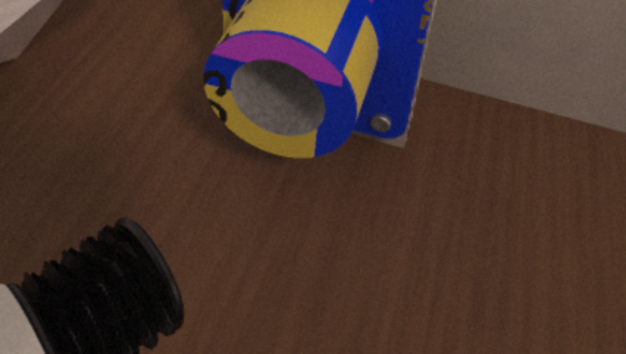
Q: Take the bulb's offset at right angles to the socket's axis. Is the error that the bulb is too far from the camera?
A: No
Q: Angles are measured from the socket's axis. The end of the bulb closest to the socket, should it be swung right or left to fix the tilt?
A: It should be swung left.
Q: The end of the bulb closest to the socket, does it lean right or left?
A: It leans right.
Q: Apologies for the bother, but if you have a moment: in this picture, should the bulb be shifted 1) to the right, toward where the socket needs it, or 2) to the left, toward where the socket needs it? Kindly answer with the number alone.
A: 1
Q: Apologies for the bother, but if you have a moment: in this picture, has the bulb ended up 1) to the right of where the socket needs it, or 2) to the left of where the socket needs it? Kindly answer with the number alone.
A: 2
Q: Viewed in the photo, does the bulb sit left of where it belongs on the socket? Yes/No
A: Yes
